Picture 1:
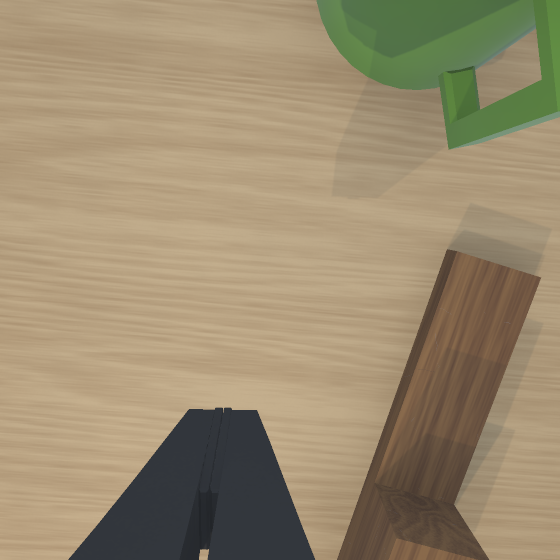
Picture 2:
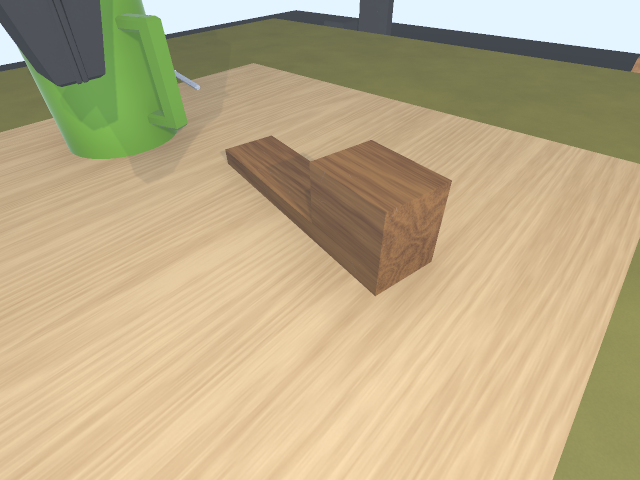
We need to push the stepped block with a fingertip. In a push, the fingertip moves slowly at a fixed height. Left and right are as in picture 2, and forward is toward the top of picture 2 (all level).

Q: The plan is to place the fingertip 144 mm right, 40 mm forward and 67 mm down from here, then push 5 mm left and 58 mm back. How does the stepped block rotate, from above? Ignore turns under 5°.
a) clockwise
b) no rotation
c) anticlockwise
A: a
